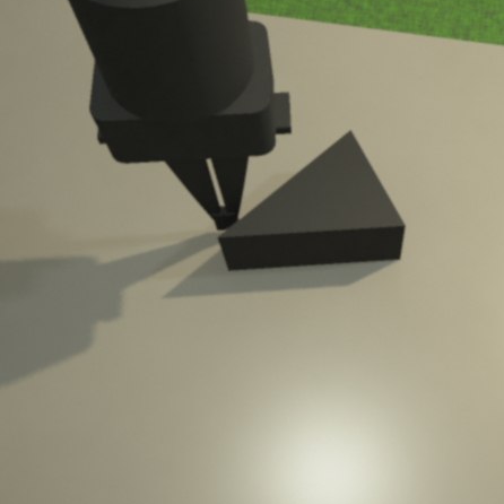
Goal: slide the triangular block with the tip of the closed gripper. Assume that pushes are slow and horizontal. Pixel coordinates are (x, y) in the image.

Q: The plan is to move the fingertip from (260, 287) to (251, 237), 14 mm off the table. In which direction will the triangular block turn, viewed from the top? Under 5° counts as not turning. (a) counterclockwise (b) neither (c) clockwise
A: c
